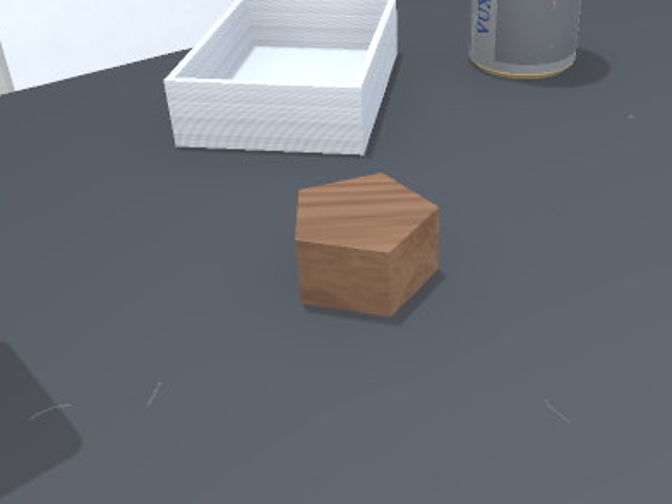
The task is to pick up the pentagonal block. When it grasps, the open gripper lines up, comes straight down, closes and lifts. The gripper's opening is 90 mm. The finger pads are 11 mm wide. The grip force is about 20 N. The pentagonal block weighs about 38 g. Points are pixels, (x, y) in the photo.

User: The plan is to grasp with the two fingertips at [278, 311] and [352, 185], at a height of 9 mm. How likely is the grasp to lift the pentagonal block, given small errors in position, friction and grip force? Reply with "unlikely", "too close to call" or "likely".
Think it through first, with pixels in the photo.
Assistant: Way in: clear.
The fingers overlap it by 21 mm from their tips.
Width at the pads: 42 mm
Once gripped, the pads press on it about 20° from head-on.
Weight: about 38 g
Center of mass: [362, 242], 20 mm horizontally from the middle of where it's gripped
The pads can hold that.
Answer: likely
